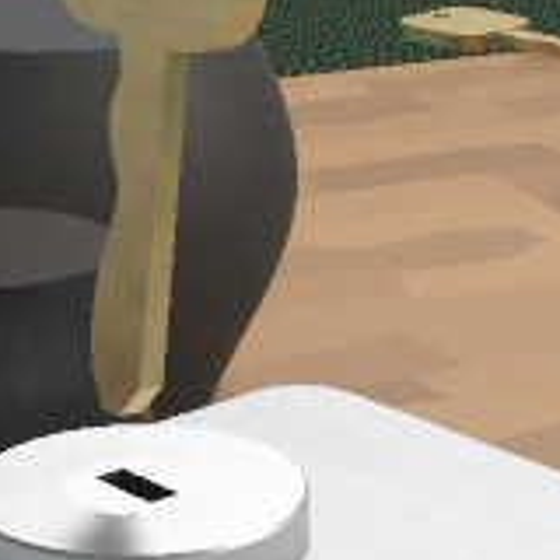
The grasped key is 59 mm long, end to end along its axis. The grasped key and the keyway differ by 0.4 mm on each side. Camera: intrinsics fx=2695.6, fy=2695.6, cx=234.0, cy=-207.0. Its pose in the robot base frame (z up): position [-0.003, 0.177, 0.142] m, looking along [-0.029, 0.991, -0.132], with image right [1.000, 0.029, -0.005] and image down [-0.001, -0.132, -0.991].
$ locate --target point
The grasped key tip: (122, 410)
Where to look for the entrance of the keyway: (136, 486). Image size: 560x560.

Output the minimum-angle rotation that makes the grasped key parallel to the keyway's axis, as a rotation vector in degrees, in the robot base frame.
[4, -5, 0]
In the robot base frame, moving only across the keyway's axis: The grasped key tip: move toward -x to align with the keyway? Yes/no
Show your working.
Move to the right ≈ 1.2 mm, along [1.00, 0.07, 0.00]
Move further from the camera ≈ 0.8 mm, along [-0.07, 1.00, 0.00]
x: 1.2 × 1.0 + 0.8 × -0.07 = 1.1 mm
=> No
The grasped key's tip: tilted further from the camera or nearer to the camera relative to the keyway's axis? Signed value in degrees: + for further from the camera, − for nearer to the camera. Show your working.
If it were straight, the grasped key would be seen about 70° from end-on
It's seen about 73° from end-on
Its back end leans 73 - 70 = 3° further from the camera, so its tip points nearer to the camera
=> -3
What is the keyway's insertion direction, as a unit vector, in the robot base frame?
[0.00, 0.00, -1.00]
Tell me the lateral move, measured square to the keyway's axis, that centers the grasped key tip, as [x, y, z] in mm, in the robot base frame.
[1.2, 0.9, 0.0]
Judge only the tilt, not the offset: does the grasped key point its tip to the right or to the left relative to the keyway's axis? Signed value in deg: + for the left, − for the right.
5
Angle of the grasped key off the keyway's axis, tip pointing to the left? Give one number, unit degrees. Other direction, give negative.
5
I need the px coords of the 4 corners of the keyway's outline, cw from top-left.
(93, 478), (122, 468), (180, 494), (150, 504)
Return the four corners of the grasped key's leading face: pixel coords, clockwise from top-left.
(102, 409), (125, 405), (141, 412), (118, 416)
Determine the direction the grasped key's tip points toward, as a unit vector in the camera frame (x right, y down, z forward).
[-0.08, 0.99, 0.06]
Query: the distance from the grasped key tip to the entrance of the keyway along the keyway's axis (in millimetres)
7.4 mm
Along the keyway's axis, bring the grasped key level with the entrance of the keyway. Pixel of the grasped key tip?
(122, 489)
